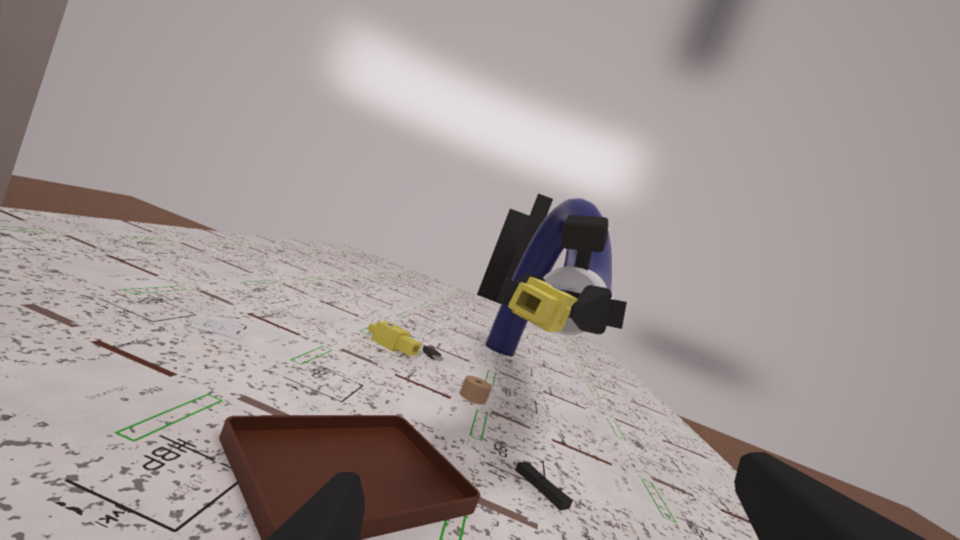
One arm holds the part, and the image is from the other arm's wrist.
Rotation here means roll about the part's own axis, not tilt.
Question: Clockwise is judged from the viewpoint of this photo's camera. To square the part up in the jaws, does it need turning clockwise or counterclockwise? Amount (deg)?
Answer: Counterclockwise, 17 deg
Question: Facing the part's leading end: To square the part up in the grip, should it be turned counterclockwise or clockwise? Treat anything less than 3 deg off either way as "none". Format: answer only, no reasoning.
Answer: Counterclockwise
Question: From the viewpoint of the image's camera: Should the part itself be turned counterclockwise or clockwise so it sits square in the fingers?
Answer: Counterclockwise
